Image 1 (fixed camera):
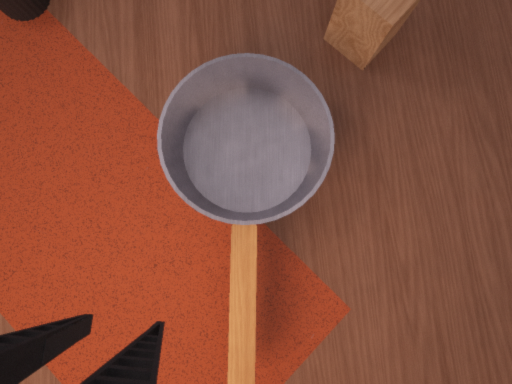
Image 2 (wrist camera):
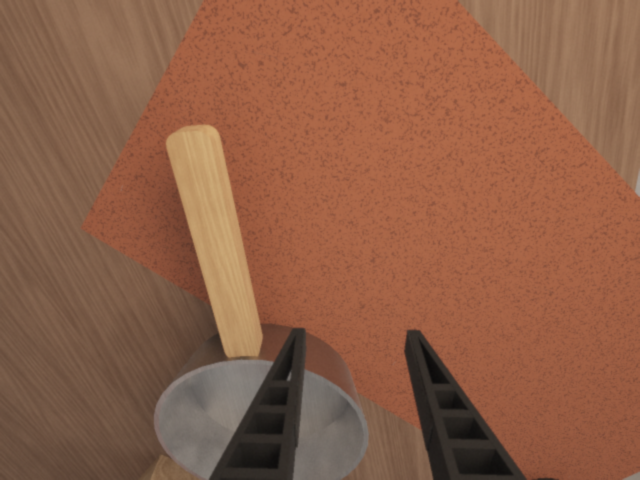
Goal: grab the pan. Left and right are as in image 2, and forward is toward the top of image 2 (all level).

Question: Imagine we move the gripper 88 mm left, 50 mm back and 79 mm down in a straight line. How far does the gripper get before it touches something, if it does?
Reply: About 113 mm
